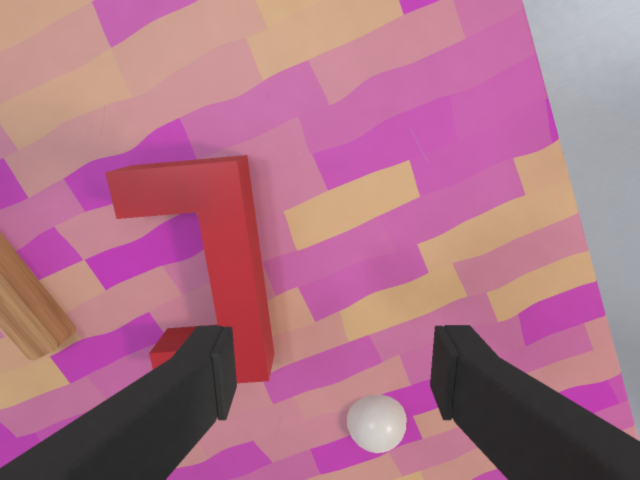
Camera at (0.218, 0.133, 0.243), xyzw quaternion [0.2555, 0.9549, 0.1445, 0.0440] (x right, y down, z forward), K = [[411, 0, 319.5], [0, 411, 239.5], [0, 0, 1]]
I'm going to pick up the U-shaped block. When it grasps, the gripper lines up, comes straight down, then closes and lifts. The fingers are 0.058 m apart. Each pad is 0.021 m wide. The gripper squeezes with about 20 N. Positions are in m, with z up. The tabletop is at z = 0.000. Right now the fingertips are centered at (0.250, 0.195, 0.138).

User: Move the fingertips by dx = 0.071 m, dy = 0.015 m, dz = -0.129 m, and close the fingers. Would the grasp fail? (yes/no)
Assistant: no

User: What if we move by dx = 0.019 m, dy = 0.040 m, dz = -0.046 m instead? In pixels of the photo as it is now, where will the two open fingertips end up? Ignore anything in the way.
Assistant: (272, 383) and (405, 383)

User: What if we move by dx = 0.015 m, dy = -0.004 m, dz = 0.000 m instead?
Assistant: (187, 368) and (381, 367)
